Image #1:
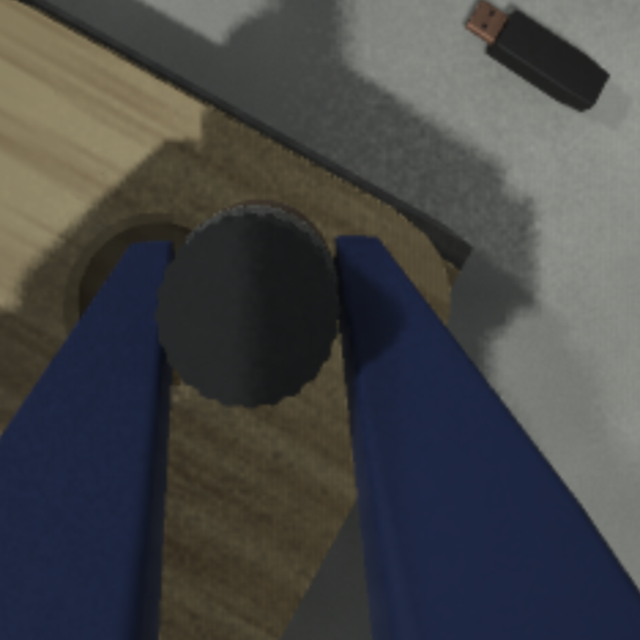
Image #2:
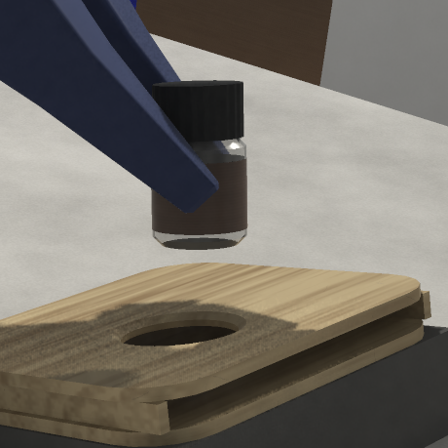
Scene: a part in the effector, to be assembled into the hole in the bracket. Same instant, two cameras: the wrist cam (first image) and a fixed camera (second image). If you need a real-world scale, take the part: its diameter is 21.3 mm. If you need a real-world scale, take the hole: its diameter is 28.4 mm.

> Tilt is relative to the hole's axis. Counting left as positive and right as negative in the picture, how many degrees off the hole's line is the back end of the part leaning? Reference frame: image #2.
-5.1°
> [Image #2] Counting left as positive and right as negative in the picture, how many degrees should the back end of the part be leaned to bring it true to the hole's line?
5.1°
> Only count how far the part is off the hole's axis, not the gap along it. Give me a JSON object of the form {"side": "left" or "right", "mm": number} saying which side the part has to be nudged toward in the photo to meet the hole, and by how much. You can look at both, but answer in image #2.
{"side": "left", "mm": 6.9}
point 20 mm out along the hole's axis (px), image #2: (169, 246)
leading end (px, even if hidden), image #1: (260, 271)
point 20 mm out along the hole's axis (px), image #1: (144, 339)
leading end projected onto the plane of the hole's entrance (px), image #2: (210, 345)
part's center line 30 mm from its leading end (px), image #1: (249, 303)
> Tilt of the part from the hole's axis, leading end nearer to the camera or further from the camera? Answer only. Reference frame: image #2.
nearer
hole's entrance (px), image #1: (157, 307)
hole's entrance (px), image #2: (178, 328)
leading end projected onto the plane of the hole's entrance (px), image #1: (258, 243)
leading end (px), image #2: (199, 243)
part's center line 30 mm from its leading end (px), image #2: (197, 110)
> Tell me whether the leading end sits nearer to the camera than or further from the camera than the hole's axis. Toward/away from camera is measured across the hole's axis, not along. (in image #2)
nearer
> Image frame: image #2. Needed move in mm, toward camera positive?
-19.2 mm
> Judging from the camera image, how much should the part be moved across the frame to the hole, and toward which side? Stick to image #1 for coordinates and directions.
17.4 mm toward the left
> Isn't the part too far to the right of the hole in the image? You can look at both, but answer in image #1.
Yes
